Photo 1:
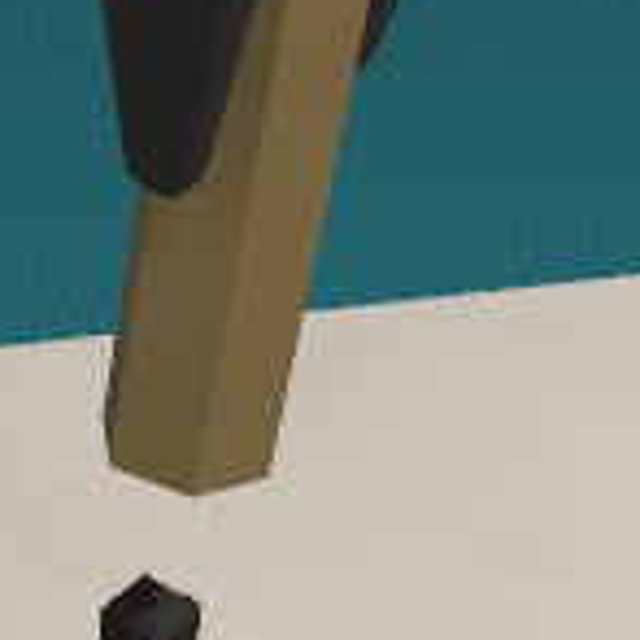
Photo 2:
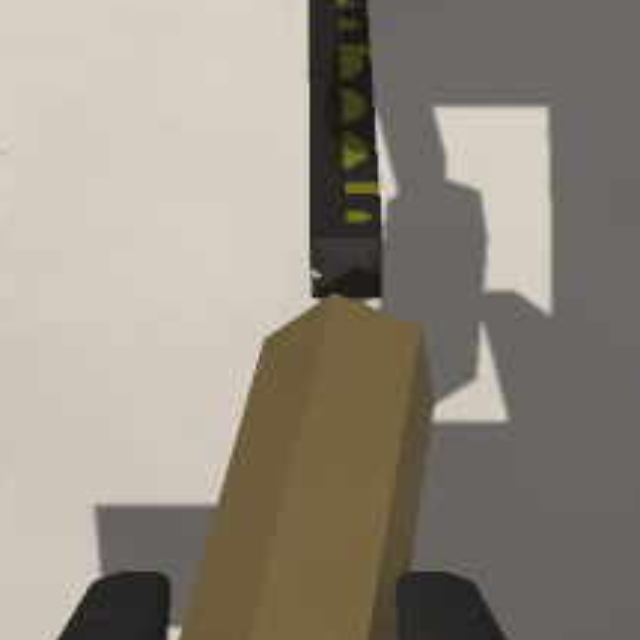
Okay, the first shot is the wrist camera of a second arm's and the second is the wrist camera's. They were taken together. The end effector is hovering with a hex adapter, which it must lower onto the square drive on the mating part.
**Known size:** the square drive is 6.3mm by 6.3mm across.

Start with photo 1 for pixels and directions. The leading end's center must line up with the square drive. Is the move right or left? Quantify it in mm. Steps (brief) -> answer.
Leading end at (184, 449), square drive at (152, 597)
Gap along the axis ≈ 16.7 mm
Pushed straight on, it lands at (170, 607)
Its miss has a component of 19.3 px right
Scale that way ≈ 11.92 px/mm
Offset = 19.3 / 11.92 = 1.6 mm
Final answer: 1.6 mm left
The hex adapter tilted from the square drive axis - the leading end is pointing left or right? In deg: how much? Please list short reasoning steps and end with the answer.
Leading end at (184, 449)
30 mm back along its center line: (249, 92)
If it were straight, that would be at (212, 112)
The difference has a component of 35.1 px right
At about 14.2 px/mm, that's 35.1 / 14.2 = 2.5 mm
Its rear end leans asin(2.5 / 30) = 5° that way, so its leading end points left
Final answer: 5° left
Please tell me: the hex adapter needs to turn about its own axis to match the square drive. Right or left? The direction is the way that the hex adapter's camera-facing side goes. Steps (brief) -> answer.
Across its leading end, its midline runs from (107, 421) to (263, 478)
Matched to the square drive, that would run from (115, 414) to (255, 485)
So it's rolled about 11° right
Final answer: left
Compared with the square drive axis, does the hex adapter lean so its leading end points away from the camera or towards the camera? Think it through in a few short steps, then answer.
Leading end at (184, 449)
30 mm back along its center line: (249, 92)
If it were straight, that would be at (212, 112)
The difference has a component of 25.2 px away from the camera
At about 7.24 px/mm, that's 25.2 / 7.24 = 3.5 mm
Its rear end leans asin(3.5 / 30) = 7° that way, so its leading end points towards the camera
Final answer: towards
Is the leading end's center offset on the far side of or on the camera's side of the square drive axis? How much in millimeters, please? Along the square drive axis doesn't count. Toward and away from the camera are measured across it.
1.0 mm to the camera's side
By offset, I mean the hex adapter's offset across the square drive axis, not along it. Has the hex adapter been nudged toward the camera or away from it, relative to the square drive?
Toward it
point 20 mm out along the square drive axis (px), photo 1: (166, 407)
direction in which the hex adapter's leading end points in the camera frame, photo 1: [-0.10, 0.79, 0.61]
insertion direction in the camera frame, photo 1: [0.00, 0.72, 0.69]
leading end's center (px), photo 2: (350, 367)
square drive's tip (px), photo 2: (346, 275)
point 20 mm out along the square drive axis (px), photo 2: (351, 411)
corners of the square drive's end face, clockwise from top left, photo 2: (317, 250), (377, 250), (375, 300), (316, 300)
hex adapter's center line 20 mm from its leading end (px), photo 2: (316, 525)
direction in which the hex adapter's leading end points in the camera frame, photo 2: [0.14, -0.58, 0.80]
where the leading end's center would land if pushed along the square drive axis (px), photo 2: (346, 257)
